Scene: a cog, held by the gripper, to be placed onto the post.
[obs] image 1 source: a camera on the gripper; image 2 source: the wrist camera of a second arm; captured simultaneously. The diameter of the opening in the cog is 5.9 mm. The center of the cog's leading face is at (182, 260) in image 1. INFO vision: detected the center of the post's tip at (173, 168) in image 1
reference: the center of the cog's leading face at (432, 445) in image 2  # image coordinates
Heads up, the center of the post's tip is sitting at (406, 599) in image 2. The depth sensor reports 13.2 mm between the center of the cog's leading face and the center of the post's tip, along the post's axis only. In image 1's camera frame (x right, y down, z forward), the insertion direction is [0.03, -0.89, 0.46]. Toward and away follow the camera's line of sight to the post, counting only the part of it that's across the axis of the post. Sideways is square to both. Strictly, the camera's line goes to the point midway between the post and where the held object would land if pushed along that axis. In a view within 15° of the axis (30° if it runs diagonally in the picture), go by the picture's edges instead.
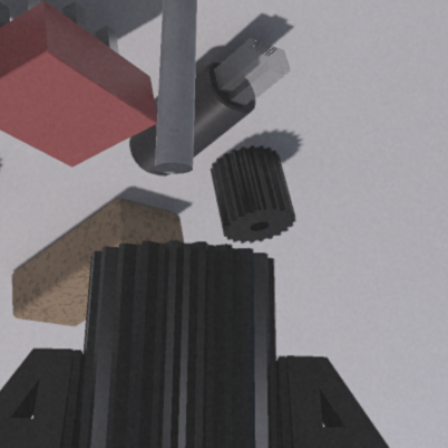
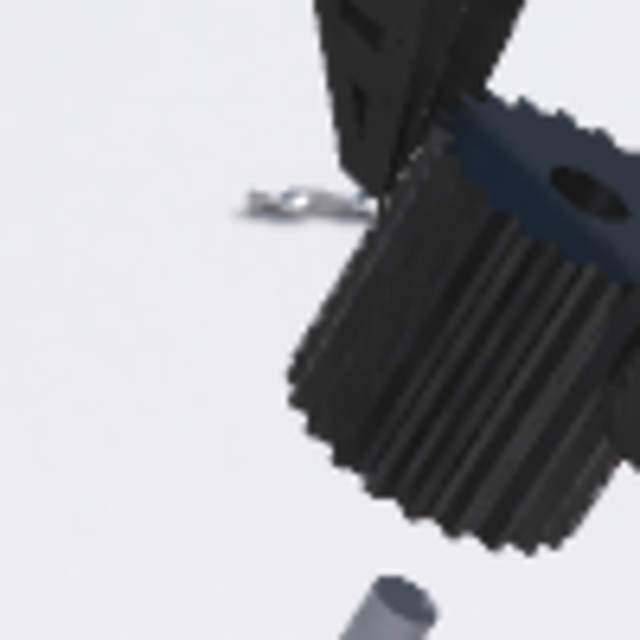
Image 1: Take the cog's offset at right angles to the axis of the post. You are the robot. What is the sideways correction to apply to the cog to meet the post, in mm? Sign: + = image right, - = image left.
-1.6 mm

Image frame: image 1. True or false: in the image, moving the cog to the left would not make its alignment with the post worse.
True

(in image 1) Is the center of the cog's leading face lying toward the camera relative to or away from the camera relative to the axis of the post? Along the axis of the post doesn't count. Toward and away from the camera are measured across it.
toward

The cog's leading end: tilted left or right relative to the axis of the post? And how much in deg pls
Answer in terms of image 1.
0°

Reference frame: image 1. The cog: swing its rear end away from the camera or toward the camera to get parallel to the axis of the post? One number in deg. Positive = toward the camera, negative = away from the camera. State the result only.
0
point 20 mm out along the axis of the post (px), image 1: (168, 324)
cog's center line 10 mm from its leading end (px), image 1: (180, 348)
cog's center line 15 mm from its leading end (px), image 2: (540, 271)
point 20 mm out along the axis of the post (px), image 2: (546, 380)
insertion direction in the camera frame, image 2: [-0.41, 0.76, 0.50]
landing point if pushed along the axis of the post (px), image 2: (341, 589)
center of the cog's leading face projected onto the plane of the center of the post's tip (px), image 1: (186, 156)

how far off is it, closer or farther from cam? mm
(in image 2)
closer, 3.8 mm
